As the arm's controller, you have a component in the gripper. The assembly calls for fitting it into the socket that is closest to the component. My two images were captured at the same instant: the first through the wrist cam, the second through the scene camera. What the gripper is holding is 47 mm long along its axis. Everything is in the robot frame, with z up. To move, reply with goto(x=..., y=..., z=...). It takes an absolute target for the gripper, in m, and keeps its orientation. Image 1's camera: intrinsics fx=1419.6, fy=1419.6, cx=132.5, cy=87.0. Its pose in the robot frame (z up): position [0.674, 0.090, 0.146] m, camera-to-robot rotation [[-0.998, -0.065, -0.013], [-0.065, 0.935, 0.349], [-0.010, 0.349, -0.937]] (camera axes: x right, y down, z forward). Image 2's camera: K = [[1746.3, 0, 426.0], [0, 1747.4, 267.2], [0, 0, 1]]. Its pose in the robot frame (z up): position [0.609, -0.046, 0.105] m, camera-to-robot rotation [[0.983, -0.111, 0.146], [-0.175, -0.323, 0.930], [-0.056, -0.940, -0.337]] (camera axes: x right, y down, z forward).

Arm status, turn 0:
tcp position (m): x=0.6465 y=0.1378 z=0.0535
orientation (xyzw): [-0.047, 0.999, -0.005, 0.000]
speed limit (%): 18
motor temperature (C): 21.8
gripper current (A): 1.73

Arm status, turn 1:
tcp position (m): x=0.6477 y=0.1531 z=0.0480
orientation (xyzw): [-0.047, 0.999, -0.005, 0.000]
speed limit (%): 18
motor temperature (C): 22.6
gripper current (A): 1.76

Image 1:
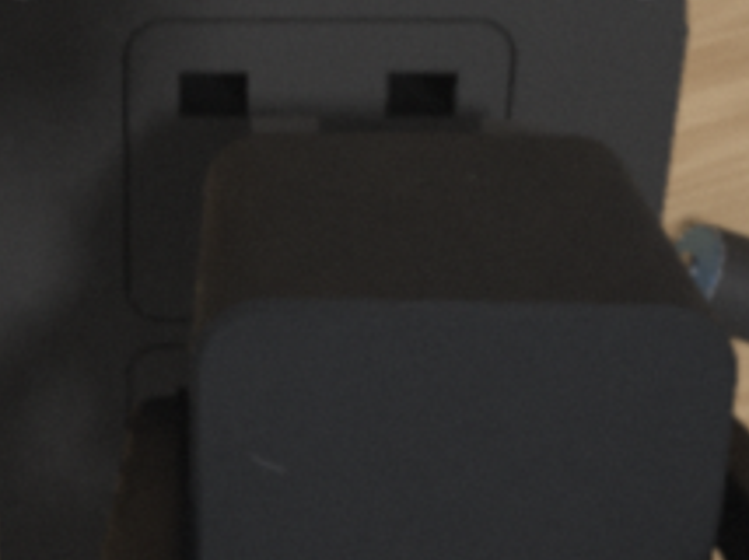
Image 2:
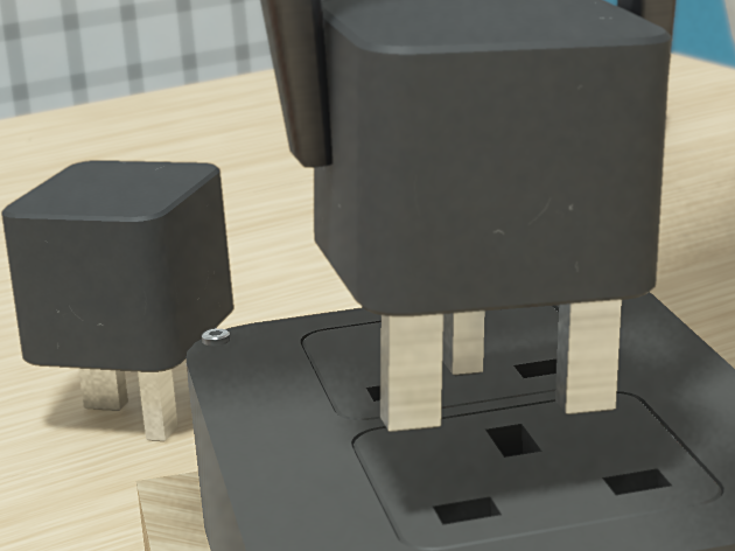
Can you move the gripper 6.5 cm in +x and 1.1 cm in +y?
goto(x=0.7127, y=0.1641, z=0.0480)
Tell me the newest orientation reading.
[-0.047, 0.999, -0.005, 0.000]
